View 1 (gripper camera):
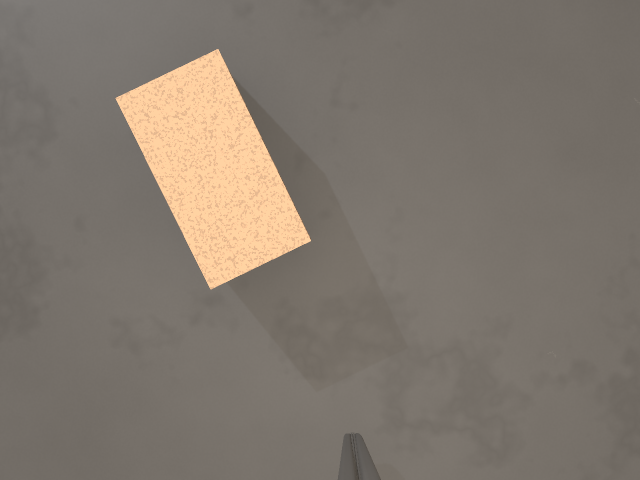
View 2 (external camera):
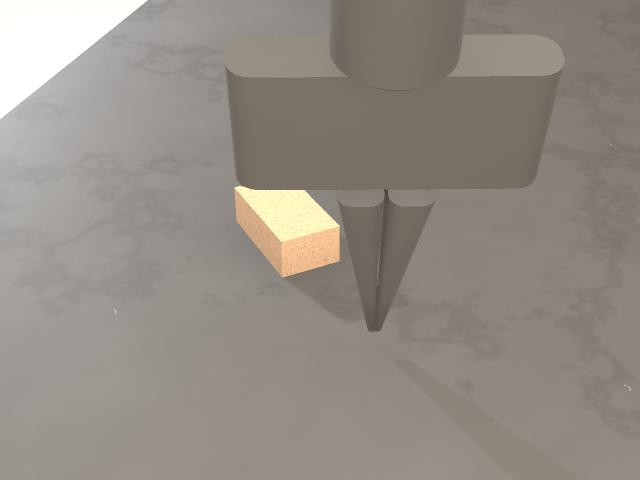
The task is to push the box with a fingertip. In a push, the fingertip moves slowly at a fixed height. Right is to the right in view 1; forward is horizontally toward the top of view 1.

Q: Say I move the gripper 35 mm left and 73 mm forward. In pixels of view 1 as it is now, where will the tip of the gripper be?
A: [255, 240]

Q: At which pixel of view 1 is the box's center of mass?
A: [221, 174]

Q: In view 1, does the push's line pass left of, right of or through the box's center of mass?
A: Through it

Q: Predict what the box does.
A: It slides along with almost no turn.

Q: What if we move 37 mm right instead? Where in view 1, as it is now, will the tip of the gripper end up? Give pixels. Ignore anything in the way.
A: [452, 436]

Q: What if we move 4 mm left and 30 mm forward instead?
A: [340, 356]

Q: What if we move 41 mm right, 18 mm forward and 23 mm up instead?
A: [487, 416]

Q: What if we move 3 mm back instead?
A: [352, 445]
